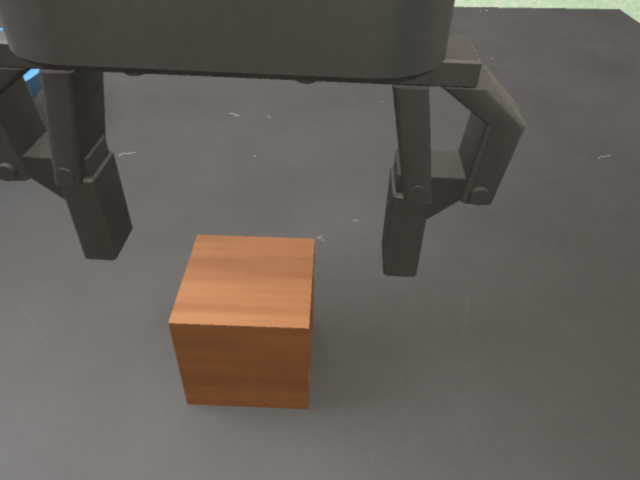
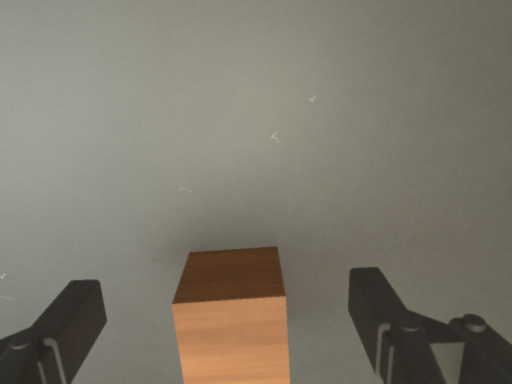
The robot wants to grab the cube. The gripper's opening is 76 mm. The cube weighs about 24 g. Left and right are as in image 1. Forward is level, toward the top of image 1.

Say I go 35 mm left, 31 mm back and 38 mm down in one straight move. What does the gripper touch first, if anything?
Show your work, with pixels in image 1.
Path of the gripper's tip: (252, 250) to (130, 415)
Height above the table: 30 mm to -8 mm
After 35 mm, a finger hits the cube at (309, 308).
Answer: The cube
